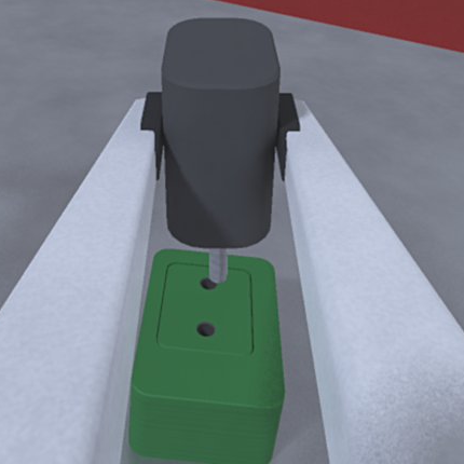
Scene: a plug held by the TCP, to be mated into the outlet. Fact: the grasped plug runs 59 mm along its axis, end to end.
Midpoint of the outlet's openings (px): (207, 305)
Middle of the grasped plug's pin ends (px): (217, 250)
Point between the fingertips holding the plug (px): (219, 105)
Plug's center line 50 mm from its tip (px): (219, 82)
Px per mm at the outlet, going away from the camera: 2.4
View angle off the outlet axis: 45.2 deg
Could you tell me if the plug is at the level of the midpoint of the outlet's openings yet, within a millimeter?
No
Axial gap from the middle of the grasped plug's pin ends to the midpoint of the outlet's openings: 36.1 mm
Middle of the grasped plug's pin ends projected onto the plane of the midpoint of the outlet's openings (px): (205, 349)
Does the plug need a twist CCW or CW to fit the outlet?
It needs a 2.1° twist CW.
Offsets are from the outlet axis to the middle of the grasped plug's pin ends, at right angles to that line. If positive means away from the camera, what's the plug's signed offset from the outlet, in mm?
-16.9 mm
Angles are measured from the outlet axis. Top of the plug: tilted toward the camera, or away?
Toward
